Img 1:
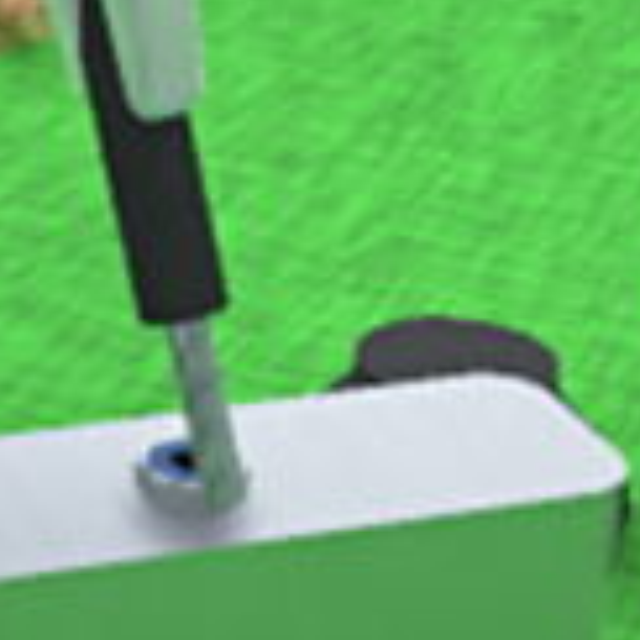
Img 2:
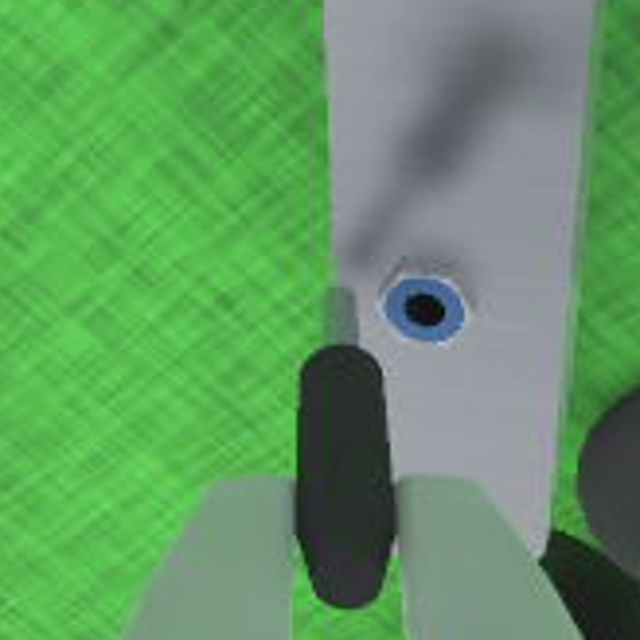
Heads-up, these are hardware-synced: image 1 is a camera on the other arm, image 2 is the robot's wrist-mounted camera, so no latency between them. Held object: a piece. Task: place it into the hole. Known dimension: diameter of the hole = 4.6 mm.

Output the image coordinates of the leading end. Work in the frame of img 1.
[226, 503]
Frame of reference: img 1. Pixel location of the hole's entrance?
[193, 460]
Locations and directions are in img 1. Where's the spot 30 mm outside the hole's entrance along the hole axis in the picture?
[209, 157]
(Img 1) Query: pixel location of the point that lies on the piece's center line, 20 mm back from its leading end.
[179, 290]
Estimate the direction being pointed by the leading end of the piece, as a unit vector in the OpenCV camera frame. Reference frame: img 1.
[0.23, 0.94, 0.24]
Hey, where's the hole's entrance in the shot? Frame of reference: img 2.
[424, 310]
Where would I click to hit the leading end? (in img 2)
[338, 299]
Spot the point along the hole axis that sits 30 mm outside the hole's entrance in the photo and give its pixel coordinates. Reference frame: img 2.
[363, 505]
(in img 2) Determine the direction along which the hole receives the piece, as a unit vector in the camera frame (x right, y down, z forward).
[0.25, -0.55, 0.80]
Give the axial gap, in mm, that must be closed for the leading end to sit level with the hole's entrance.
0.6 mm
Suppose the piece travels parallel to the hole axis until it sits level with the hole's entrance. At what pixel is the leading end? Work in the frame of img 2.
[339, 296]
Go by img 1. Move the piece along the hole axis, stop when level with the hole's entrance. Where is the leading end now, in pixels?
[226, 508]
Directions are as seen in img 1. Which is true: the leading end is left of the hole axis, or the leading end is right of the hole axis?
Right
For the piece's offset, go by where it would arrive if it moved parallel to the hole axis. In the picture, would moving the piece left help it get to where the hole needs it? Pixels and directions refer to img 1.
Yes
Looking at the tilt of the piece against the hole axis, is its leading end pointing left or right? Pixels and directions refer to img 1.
Right
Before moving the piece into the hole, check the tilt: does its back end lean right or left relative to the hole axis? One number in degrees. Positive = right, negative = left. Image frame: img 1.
-15
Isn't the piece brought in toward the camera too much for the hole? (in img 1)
Yes
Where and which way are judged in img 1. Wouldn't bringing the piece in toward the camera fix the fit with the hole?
No
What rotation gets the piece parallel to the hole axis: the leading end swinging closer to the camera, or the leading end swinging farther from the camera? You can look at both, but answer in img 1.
Farther
